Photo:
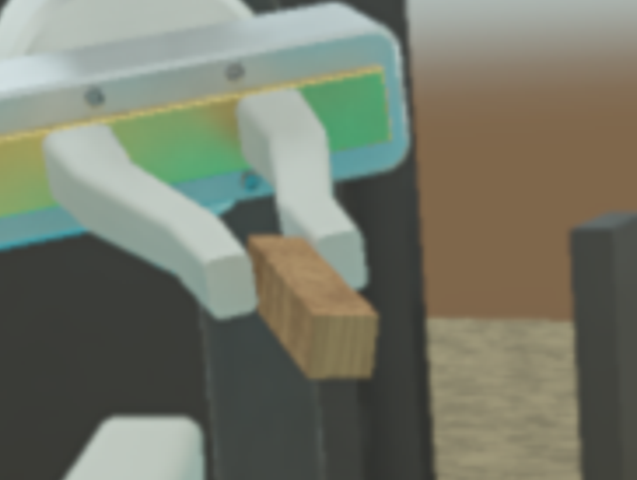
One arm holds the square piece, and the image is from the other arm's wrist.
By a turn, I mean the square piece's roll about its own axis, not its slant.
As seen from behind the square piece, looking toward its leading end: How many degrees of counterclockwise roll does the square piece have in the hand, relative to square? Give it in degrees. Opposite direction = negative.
13

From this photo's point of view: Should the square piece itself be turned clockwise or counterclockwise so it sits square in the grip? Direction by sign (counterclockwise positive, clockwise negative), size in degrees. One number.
13

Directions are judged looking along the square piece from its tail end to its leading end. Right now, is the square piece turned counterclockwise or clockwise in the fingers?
counterclockwise

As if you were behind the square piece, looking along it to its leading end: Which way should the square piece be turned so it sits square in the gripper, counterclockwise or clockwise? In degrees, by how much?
clockwise, 13 degrees
